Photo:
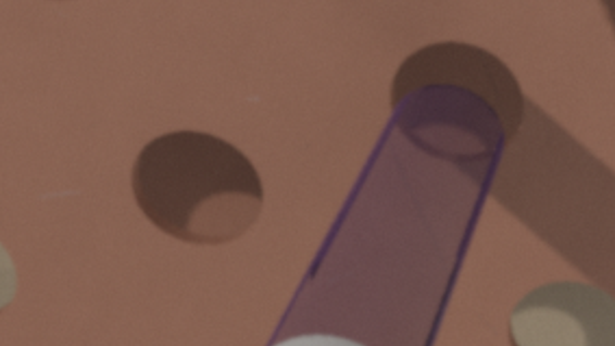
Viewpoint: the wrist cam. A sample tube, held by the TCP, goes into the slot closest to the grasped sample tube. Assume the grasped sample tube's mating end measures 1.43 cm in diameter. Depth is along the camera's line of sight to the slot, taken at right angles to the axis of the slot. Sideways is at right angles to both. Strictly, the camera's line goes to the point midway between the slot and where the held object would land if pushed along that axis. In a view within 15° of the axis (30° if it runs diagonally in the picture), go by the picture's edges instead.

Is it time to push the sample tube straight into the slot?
Yes. It's lined up and straight, so push it straight in.
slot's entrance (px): (456, 103)
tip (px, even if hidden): (447, 133)
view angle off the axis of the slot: 28°
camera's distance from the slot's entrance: 18.8 cm
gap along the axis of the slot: 8.0 mm
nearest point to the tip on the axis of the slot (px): (444, 131)
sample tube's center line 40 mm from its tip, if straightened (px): (364, 318)
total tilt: 0°
